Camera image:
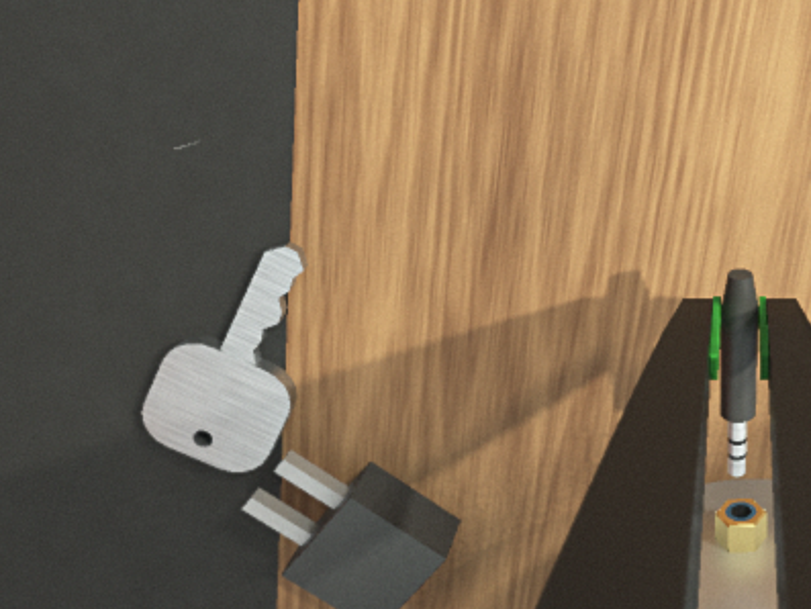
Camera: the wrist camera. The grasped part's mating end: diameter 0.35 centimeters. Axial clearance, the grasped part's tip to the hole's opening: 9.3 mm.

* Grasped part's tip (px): [736, 472]
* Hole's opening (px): [740, 511]
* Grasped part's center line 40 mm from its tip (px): [740, 289]
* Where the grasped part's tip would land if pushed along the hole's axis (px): [736, 513]
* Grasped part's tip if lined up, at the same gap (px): [740, 471]

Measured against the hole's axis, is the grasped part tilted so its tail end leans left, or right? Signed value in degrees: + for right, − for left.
1.1

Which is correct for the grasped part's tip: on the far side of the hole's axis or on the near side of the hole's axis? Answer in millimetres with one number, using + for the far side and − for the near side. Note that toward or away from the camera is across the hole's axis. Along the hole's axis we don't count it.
-0.5

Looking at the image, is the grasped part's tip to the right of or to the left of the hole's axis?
Left

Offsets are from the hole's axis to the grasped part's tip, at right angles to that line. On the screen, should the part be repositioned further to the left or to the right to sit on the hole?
It should be repositioned further to the right.

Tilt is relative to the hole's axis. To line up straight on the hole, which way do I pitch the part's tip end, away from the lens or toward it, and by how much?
Toward the lens, 3.4°
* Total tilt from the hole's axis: 3.6 deg
